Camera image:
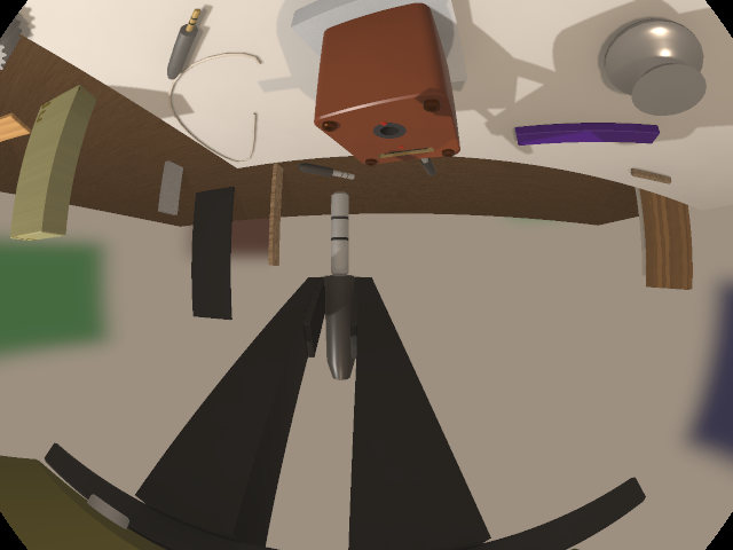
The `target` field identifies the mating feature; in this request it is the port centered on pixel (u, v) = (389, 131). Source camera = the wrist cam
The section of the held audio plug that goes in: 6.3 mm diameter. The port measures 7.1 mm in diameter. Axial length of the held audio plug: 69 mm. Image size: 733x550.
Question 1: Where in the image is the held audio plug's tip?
[340, 193]

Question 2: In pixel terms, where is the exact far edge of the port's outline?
[388, 135]

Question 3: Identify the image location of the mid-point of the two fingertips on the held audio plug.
[340, 291]

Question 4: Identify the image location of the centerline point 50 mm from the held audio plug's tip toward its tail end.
[340, 330]

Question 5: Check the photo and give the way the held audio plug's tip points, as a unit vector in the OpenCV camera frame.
[0.00, -1.00, -0.04]

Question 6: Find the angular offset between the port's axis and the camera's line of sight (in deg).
60°

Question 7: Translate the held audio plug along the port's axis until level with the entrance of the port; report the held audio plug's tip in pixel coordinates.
[341, 137]

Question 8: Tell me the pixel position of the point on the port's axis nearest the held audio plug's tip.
[391, 189]

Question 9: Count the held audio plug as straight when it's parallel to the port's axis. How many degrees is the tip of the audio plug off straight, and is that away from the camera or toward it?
2°, toward the camera

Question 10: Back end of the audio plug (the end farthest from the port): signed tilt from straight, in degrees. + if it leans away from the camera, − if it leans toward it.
2°

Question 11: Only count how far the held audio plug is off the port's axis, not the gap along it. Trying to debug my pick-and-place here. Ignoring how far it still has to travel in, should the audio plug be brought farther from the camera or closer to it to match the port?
Closer
